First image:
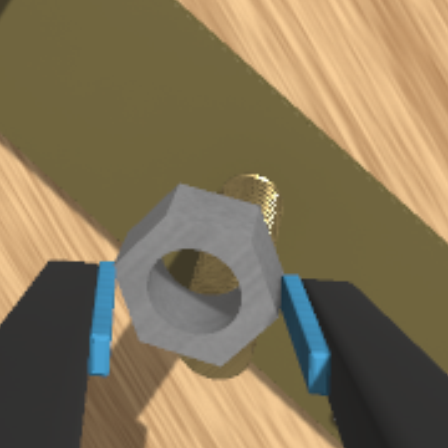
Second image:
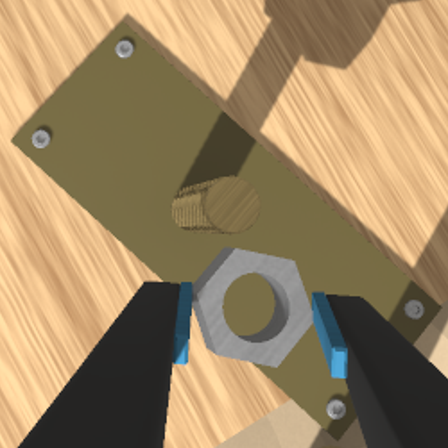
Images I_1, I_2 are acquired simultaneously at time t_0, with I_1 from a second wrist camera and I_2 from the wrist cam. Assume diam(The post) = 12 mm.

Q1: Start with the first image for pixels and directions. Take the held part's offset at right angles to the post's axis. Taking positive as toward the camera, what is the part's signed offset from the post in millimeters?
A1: +18.3 mm
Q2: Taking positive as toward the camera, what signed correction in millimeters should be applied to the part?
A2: -18.3 mm
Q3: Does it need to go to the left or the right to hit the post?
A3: right
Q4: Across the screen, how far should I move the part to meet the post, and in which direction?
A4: 4.4 mm to the right
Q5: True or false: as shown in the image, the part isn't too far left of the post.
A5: False
